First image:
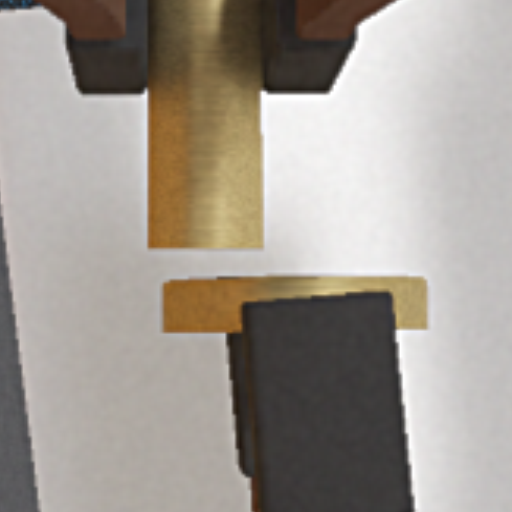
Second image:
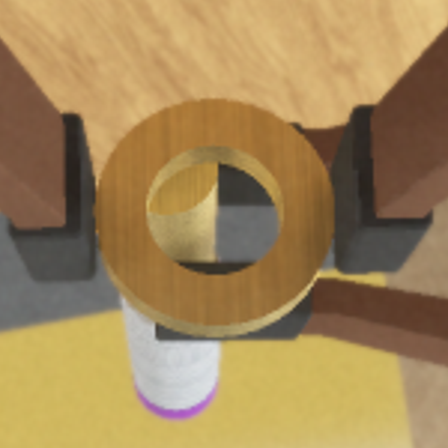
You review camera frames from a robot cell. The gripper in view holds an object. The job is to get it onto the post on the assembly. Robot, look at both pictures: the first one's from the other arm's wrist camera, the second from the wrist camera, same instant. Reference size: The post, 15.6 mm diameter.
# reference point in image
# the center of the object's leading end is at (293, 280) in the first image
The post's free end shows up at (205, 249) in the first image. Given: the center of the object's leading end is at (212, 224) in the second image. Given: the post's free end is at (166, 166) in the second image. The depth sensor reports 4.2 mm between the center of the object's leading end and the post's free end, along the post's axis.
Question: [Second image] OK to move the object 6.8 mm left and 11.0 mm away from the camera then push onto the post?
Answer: Not yet. Swing the object's rear end 2° left, pivoting on its leading end. Then make that move, and slide it straight on.
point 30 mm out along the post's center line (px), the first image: (206, 476)
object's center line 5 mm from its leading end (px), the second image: (214, 213)
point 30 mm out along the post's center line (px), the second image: (162, 76)
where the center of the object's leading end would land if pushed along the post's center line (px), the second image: (212, 234)
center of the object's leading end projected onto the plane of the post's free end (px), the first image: (293, 247)
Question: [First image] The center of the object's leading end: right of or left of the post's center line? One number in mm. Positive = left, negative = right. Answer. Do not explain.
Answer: -11.5
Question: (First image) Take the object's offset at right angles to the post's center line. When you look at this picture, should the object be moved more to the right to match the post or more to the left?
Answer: left
